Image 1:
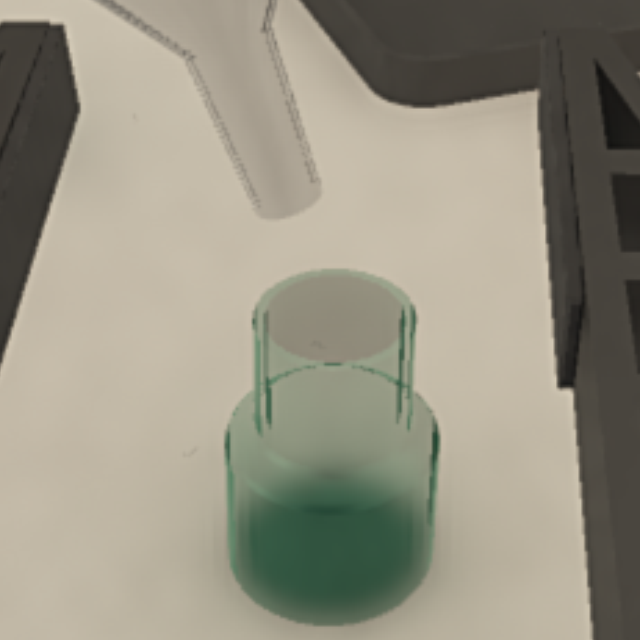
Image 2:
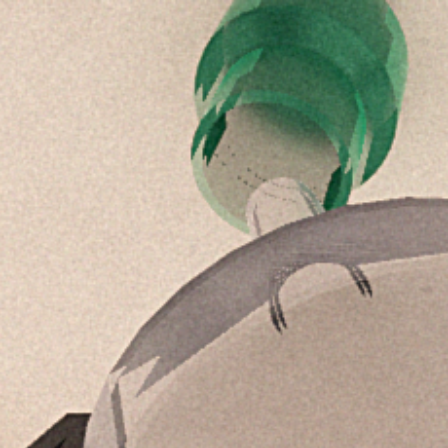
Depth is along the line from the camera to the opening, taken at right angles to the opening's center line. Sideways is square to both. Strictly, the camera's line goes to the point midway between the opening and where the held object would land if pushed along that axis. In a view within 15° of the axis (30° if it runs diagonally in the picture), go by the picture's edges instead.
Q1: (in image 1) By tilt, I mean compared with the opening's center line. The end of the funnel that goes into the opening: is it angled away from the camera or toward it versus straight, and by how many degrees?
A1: Toward the camera, 5.7°

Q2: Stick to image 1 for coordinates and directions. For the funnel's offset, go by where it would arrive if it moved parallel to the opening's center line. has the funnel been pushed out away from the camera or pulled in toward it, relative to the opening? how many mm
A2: pulled in toward the camera, 2.0 mm

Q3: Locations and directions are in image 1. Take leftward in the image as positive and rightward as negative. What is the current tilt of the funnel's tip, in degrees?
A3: -18.9°

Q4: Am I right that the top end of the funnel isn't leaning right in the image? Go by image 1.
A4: Yes

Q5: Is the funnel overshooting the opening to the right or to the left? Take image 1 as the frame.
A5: left

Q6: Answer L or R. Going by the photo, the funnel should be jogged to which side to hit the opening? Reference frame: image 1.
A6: R

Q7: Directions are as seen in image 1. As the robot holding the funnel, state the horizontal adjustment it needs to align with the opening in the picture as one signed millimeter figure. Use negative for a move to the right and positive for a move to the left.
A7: -6.3 mm
